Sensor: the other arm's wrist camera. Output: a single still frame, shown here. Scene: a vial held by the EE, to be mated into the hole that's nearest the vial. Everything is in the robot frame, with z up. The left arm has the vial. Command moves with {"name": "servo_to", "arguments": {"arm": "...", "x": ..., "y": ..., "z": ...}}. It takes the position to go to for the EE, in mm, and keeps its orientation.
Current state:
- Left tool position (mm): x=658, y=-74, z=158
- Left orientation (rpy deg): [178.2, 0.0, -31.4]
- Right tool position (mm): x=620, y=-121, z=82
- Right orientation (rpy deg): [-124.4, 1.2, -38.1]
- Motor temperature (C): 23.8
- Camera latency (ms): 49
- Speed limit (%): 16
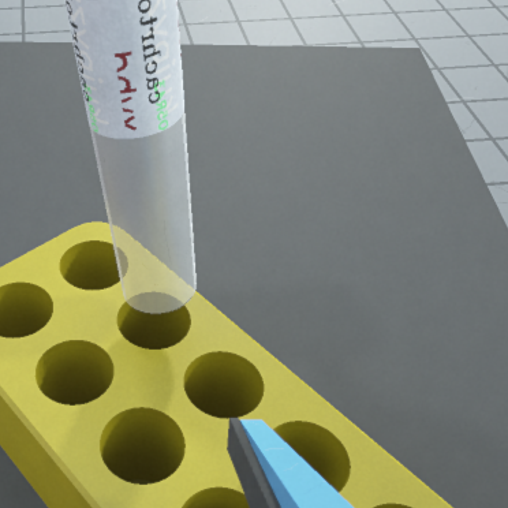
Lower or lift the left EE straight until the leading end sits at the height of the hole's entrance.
{"name": "servo_to", "arguments": {"arm": "left", "x": 658, "y": -74, "z": 148}}
